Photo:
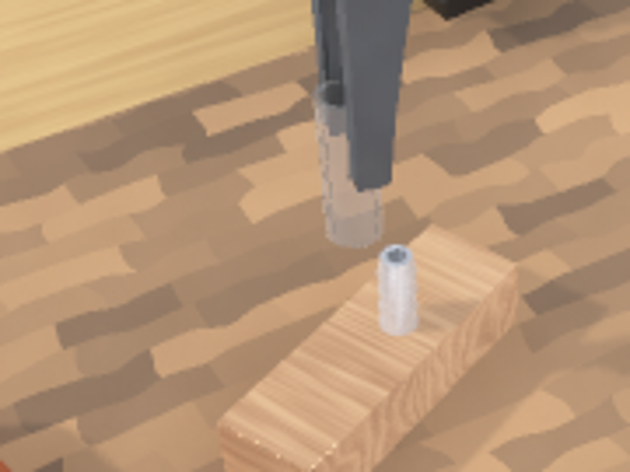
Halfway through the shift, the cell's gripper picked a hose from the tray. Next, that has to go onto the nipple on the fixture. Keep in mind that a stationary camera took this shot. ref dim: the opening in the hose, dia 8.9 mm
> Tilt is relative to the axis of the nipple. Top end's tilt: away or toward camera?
away

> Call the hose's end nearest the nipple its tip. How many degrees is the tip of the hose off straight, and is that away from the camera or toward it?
4.9°, toward the camera

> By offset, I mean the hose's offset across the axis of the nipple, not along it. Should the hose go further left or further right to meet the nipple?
right

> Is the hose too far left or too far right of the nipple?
left

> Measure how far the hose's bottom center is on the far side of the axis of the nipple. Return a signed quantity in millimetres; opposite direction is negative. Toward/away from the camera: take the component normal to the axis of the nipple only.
-3

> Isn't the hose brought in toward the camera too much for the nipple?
Yes

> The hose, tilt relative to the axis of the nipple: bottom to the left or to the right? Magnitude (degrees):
Right, 1.1°
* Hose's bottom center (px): [355, 231]
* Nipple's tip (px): [396, 255]
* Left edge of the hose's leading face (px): [326, 232]
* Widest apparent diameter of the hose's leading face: 57 px
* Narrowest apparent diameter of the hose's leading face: 34 px
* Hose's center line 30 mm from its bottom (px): [344, 102]
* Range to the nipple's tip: 33.7 cm
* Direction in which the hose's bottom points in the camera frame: [0.02, 0.75, 0.66]
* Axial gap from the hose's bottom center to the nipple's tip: 10 mm
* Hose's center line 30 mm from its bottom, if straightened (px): [347, 110]
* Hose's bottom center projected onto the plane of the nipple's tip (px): [357, 267]
